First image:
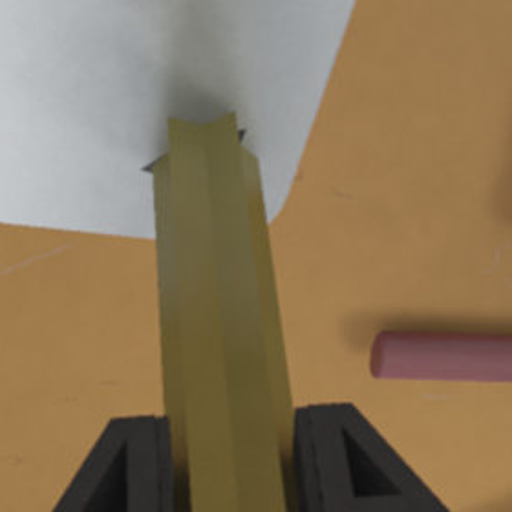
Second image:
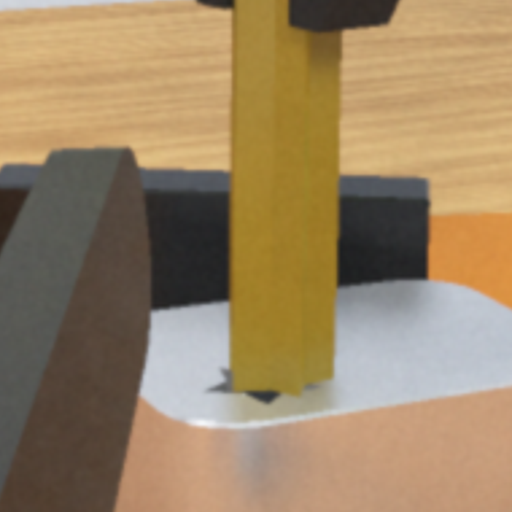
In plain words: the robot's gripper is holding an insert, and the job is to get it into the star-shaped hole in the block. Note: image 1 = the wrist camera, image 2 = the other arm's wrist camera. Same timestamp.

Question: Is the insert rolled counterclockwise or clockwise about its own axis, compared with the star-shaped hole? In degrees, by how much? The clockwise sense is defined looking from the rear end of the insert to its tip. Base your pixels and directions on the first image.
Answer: 15 degrees counterclockwise
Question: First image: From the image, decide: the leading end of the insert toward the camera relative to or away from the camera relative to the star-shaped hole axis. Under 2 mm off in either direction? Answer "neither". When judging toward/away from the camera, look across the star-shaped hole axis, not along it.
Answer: Toward
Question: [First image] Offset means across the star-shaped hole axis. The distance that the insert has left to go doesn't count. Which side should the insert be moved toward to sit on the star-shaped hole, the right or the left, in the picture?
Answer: left
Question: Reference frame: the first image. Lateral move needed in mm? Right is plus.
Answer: -1 mm
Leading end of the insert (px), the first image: [204, 149]
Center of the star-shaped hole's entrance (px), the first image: [200, 162]
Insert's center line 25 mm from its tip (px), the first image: [216, 284]
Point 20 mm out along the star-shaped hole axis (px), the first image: [209, 268]
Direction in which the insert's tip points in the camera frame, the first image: [-0.07, -0.73, 0.68]
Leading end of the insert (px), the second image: [277, 379]
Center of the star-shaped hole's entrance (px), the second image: [260, 383]
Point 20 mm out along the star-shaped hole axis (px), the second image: [262, 239]
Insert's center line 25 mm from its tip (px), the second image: [280, 199]
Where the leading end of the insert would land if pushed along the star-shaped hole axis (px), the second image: [277, 380]
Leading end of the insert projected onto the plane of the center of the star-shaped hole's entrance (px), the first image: [204, 148]
